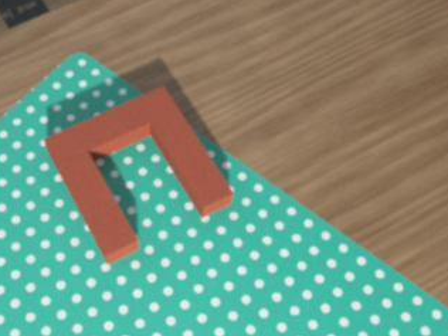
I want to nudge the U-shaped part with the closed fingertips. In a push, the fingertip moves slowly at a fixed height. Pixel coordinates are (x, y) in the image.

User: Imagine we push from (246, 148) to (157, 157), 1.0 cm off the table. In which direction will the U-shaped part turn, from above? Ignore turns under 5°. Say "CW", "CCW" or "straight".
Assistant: straight
